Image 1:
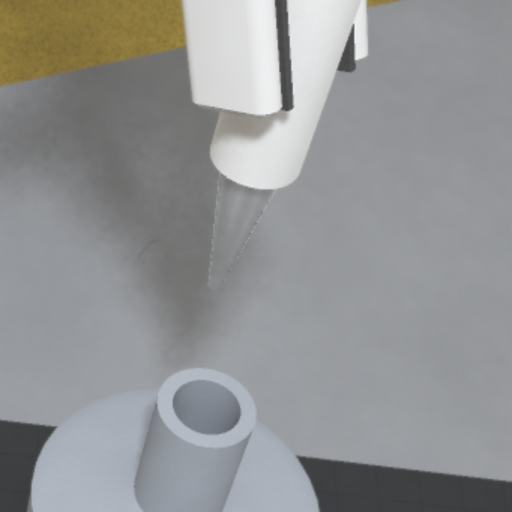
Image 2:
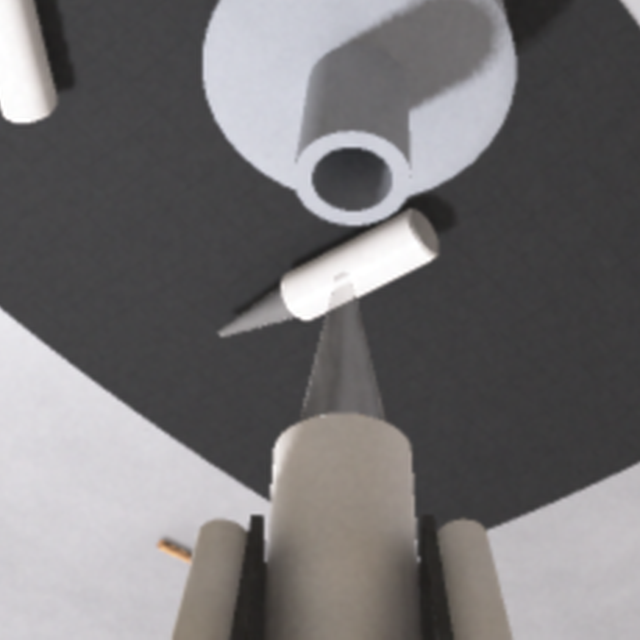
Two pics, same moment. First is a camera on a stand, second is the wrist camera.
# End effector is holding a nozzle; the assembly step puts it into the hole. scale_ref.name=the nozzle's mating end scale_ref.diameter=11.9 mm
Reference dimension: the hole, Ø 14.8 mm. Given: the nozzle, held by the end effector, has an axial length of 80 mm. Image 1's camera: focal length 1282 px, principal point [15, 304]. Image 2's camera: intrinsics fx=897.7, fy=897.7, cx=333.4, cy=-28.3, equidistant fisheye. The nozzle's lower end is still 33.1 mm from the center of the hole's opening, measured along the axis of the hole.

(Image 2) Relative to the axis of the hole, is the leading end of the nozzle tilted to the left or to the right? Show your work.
Leading end at [343, 277]
50 mm back along its center line: [342, 576]
If it were straight, that would be at [321, 576]
The difference has a component of 20.6 px to the right
At about 9.28 px/mm, that's 20.6 / 9.28 = 2.2 mm
Its tail end leans asin(2.2 / 50) = 3° that way, so its leading end points to the left
=> left

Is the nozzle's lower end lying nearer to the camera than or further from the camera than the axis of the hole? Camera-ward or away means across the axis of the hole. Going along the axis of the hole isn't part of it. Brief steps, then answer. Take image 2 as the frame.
Image 2: leading end at [343, 277], hole at [352, 180]
Image 1: leading end at [214, 285], hole at [206, 406]
Let g be the gap along the axis, d the offset away from image 2's camera, and s the offset to the right in image 2
s ≈ -0.4 mm
In image 2 it looks 14.7 mm out along the axis: 0.6 g + 0.8 d = 14.7
In image 1 it looks 23.2 mm out along the axis: 0.64 g - 0.37 d + 0.68 s = 23.2
Solving: g = 33.0 mm, d = -6.4 mm
=> nearer
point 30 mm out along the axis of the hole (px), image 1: [236, 314]
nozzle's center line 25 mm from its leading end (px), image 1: [244, 190]
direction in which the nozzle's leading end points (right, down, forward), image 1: [-0.11, 0.69, 0.72]
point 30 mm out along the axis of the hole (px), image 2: [344, 294]
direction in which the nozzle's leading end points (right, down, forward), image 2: [0.01, -0.40, 0.92]
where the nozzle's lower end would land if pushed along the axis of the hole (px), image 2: [351, 151]
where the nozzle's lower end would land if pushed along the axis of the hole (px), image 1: [183, 389]

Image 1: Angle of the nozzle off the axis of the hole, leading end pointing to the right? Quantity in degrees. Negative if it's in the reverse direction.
-1

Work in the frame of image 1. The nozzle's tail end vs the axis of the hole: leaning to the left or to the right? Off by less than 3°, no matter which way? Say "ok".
ok
